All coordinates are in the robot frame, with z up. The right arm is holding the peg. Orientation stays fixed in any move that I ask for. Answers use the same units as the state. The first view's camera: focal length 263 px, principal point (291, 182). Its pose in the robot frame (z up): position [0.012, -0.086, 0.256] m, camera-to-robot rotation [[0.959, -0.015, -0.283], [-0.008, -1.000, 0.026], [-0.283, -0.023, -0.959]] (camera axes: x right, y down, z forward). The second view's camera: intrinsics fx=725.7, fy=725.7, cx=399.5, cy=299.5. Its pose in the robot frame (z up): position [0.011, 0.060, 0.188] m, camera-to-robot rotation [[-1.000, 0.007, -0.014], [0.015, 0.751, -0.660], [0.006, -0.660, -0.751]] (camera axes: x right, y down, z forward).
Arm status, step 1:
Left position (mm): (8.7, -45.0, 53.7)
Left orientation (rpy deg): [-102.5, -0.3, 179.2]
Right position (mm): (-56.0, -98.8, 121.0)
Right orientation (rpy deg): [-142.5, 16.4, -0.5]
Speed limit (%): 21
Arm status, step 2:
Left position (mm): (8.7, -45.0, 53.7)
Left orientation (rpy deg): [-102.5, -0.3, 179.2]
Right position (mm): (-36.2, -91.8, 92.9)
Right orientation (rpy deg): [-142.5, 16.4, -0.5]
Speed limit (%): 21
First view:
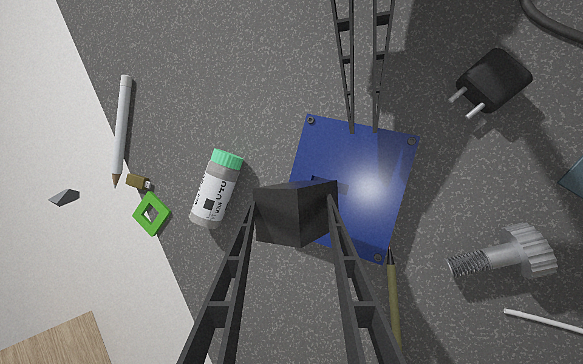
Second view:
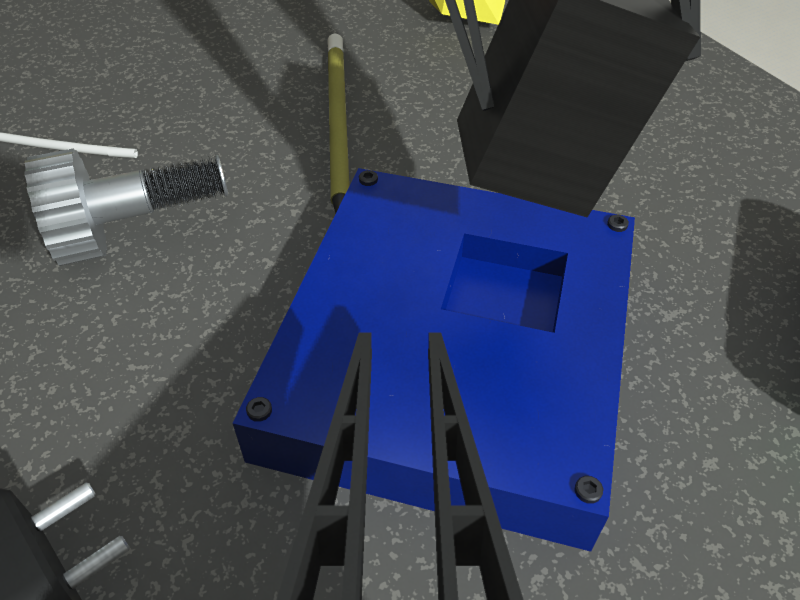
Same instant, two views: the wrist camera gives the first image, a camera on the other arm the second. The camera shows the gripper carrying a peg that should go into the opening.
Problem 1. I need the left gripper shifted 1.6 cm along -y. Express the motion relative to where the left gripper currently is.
(0.0, -16.0, 0.0)
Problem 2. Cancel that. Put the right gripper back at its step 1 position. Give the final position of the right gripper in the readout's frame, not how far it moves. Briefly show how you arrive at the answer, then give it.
Now at (-36.2, -91.8, 92.9)
Move by (-19.8, -7.0, 28.1)
x: -36.2 - 19.8 = -56.0
y: -91.8 - 7.0 = -98.8
z: 92.9 + 28.1 = 121.0
Answer: (-56.0, -98.8, 121.0)
